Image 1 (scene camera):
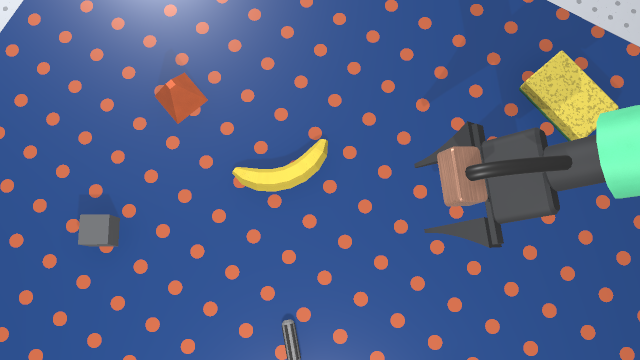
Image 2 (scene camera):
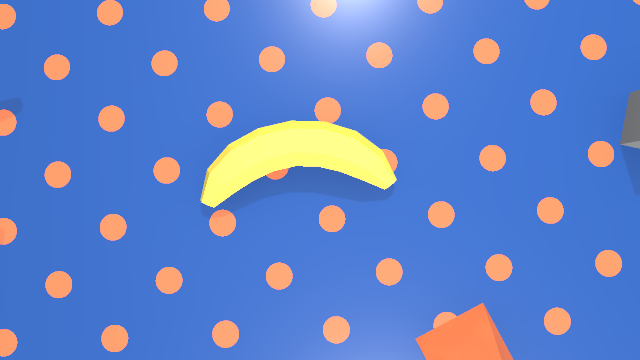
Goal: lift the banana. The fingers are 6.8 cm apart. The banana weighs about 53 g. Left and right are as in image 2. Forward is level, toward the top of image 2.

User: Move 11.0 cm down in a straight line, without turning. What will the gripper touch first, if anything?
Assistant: The table
